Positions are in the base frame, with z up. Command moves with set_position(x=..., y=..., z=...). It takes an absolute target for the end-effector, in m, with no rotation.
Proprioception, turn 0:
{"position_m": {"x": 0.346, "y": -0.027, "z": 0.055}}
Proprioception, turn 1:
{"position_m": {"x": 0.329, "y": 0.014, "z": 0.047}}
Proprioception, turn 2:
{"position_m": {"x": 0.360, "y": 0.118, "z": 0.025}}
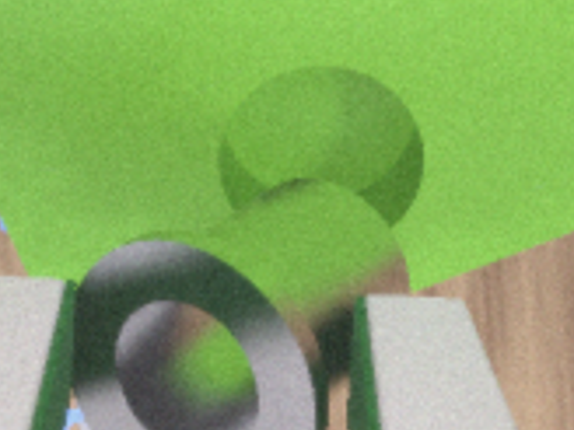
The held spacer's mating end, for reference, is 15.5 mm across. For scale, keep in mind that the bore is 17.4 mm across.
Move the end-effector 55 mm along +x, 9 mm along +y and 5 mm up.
set_position(x=0.415, y=0.127, z=0.030)

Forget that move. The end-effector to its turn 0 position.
set_position(x=0.346, y=-0.027, z=0.055)
